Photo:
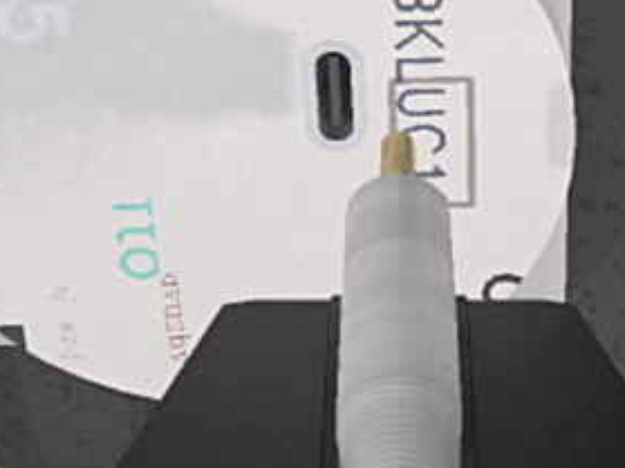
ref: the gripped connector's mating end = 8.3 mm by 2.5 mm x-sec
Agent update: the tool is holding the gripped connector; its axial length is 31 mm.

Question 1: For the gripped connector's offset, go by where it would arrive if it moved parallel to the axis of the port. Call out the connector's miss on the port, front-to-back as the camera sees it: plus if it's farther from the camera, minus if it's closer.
-1 mm
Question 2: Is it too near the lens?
Yes
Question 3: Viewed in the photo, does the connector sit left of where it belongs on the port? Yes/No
No
